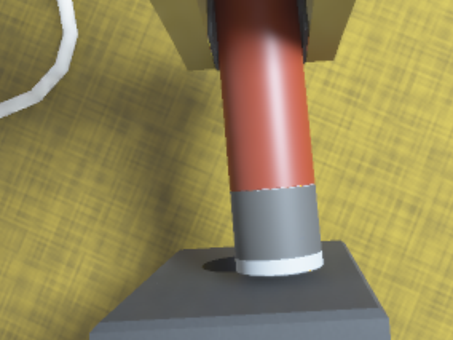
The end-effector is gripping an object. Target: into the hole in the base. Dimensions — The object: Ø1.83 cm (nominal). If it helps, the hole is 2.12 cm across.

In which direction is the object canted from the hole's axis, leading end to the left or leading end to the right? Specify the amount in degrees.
Right, 1.1°

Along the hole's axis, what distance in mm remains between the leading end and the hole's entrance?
2.0 mm

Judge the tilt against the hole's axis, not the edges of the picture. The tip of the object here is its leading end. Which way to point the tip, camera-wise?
Away from the camera.

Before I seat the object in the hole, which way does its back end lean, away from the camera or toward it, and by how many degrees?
Away from the camera, by 2.1 degrees.

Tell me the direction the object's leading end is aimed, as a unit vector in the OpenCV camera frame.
[0.09, 0.99, -0.10]

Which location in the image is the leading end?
(279, 268)

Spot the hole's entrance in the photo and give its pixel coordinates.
(245, 263)

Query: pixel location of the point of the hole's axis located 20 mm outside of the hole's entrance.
(239, 180)

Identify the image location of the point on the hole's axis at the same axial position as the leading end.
(244, 254)

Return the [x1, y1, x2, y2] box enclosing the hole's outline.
[201, 254, 287, 272]

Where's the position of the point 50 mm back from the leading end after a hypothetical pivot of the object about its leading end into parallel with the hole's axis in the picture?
(263, 34)

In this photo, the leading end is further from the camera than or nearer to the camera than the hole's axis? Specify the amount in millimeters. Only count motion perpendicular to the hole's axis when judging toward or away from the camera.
Nearer, 19.5 mm

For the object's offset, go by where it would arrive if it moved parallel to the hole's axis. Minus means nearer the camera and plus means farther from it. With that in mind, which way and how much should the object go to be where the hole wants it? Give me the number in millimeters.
+19.5 mm

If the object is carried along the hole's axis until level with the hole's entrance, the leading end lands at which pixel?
(280, 278)

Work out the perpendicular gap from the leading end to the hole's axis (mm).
21.0 mm
